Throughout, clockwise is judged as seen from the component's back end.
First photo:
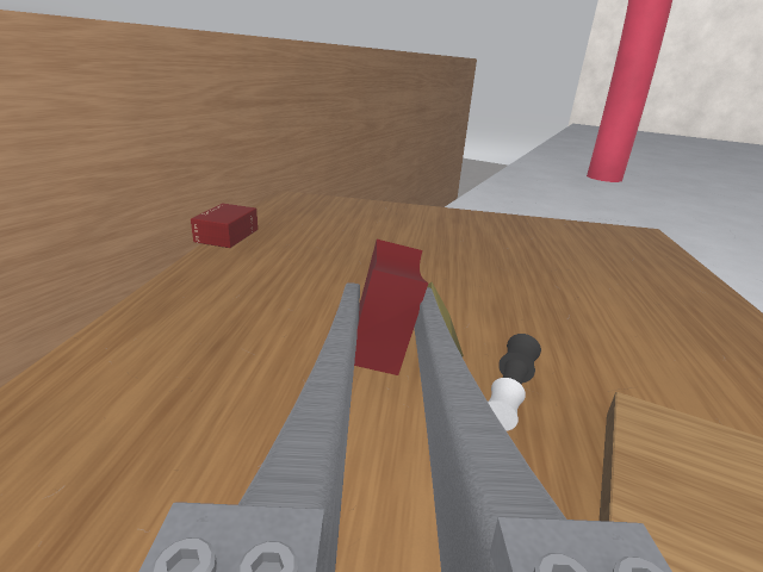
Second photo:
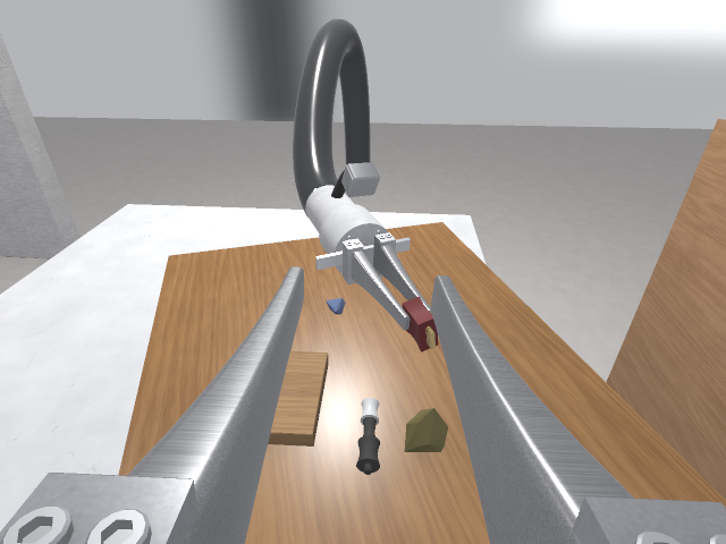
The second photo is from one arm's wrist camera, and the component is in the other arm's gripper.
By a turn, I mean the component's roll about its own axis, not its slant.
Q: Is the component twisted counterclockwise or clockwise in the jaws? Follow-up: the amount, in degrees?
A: 10.7° clockwise

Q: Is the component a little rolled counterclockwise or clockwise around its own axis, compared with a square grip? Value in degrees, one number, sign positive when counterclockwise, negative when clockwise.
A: -10.7
